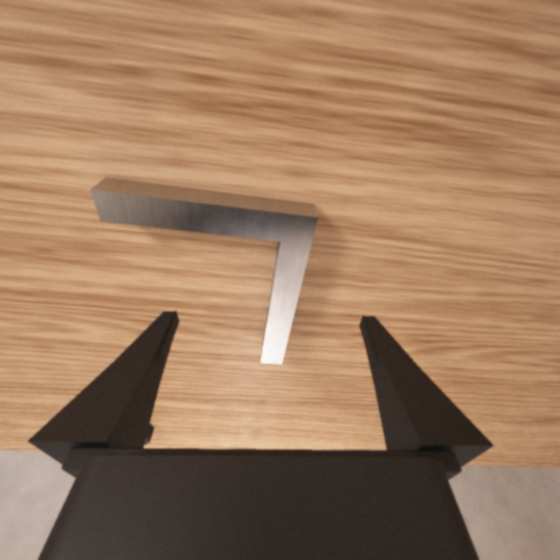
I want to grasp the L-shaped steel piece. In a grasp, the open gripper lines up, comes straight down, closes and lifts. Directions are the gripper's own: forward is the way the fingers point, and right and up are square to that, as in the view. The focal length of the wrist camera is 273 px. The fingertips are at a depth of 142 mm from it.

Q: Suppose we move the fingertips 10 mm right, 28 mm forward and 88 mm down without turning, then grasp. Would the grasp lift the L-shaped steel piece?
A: No.

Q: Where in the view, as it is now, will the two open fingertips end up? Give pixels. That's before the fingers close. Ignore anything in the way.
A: (222, 363) and (340, 365)

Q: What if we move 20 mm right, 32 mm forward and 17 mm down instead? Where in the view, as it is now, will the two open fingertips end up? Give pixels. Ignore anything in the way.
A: (229, 297) and (373, 300)

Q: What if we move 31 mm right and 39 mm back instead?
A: (227, 389) and (454, 393)

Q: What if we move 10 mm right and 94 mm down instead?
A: (217, 401) and (344, 402)

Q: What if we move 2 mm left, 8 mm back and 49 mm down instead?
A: (188, 379) and (342, 381)

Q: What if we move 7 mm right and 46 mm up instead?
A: (173, 239) and (404, 246)

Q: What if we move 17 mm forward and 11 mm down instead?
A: (190, 306) and (349, 309)

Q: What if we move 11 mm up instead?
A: (173, 300) and (366, 305)

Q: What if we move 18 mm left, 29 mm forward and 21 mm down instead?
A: (169, 303) and (315, 306)
